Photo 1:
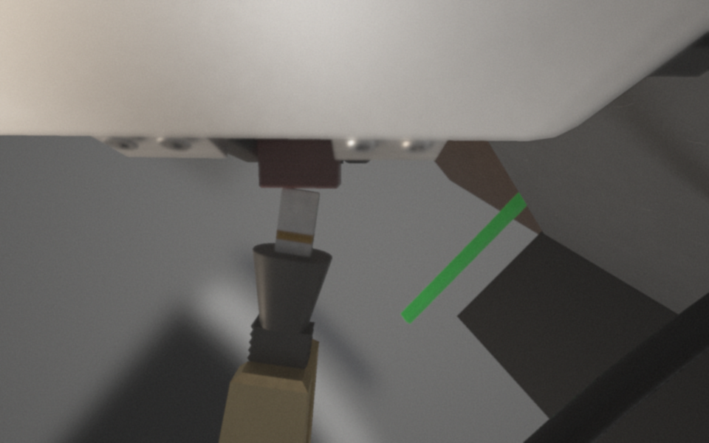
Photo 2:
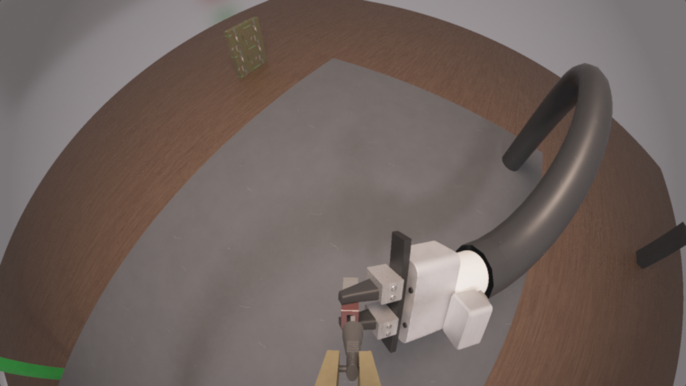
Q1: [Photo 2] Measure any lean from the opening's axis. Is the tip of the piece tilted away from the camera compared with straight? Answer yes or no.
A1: yes

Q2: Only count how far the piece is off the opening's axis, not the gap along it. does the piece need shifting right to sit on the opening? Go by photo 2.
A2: no
